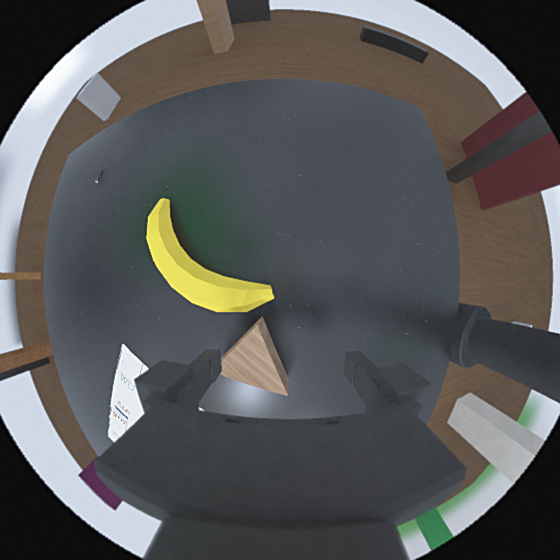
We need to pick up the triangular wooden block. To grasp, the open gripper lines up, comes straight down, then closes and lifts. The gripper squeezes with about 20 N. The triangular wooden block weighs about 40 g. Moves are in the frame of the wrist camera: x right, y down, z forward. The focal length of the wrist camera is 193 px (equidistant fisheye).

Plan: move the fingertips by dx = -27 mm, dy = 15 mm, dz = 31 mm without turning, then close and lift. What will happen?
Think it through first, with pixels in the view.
Open fingertips: (204, 359) and (301, 365)
Their height above the table: 26 mm
Way in: clear.
The fingers overlap it by 8 mm from their tips.
Width at the pads: 59 mm
Once gripped, the pads press on it about 10° from head-on.
Weight: about 40 g
Center of mass: (254, 358), 6 mm horizontally from the middle of where it's gripped
The pads can hold that.
Answer: It's held firmly, and lifts cleanly.

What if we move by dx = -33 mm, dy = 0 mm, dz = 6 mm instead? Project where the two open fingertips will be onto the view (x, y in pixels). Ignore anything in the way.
(184, 352) and (297, 361)

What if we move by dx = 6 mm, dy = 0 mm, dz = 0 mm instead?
(229, 361) and (352, 361)

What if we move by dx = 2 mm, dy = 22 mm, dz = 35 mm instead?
(236, 366) and (332, 368)

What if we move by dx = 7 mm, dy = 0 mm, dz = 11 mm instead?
(234, 355) and (348, 355)
